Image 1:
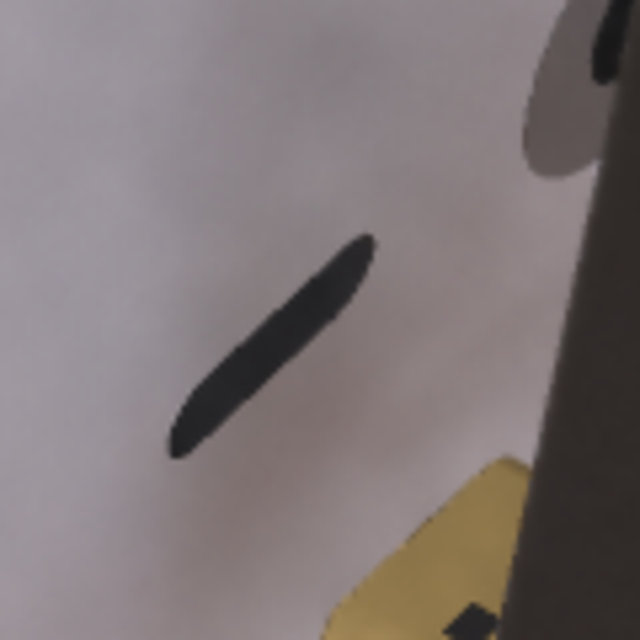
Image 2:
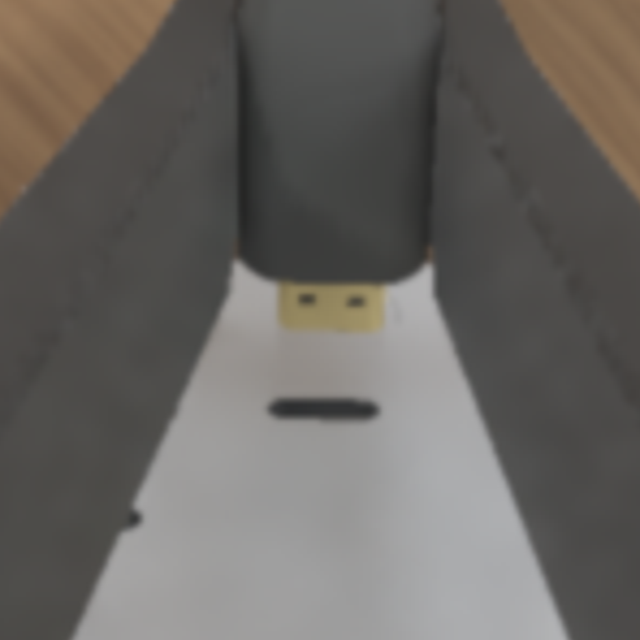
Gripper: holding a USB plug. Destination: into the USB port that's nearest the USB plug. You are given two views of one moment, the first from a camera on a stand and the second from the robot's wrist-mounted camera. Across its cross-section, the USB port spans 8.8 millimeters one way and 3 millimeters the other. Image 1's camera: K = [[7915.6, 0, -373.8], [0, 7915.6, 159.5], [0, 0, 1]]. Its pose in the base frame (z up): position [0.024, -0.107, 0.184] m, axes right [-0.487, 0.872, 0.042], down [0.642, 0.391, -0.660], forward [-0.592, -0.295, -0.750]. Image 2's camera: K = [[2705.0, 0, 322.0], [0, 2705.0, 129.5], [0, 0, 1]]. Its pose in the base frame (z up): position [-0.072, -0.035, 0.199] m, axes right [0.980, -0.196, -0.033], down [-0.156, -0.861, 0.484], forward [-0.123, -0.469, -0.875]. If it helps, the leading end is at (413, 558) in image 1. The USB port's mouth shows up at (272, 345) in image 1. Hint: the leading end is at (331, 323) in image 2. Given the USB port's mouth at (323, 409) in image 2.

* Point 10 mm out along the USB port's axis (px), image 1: (585, 551)
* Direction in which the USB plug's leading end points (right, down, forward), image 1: [-0.74, -0.43, 0.51]
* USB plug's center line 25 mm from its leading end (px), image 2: (338, 56)
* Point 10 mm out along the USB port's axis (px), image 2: (324, 299)
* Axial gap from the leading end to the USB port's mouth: 5 mm
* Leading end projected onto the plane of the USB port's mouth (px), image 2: (331, 381)
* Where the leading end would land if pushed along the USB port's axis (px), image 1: (247, 448)
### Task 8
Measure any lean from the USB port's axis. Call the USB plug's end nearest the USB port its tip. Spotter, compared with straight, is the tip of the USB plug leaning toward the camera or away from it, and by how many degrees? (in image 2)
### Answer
Away from the camera, 7°
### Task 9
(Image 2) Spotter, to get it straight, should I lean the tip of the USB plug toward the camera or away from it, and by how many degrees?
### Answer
Toward the camera, 7°
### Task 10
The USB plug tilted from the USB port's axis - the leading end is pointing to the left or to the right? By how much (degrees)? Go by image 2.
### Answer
Left, 1°
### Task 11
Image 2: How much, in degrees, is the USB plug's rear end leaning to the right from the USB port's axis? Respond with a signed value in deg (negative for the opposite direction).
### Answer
1
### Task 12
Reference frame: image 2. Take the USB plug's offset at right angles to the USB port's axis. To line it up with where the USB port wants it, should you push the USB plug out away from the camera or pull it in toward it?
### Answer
Pull in
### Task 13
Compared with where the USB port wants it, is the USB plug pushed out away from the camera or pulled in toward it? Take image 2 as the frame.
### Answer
Pushed out
